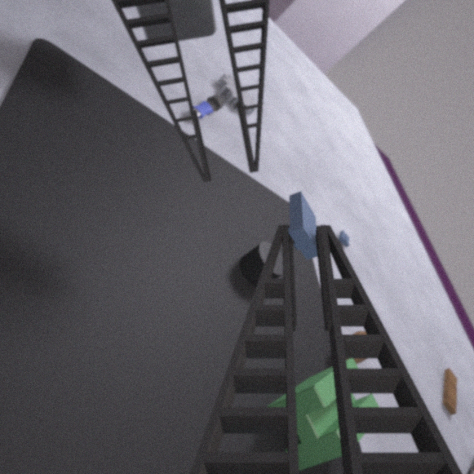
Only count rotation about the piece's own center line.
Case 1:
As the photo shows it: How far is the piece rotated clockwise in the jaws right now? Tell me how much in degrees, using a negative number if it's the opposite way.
-27

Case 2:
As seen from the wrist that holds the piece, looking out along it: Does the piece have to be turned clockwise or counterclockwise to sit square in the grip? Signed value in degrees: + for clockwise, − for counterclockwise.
27
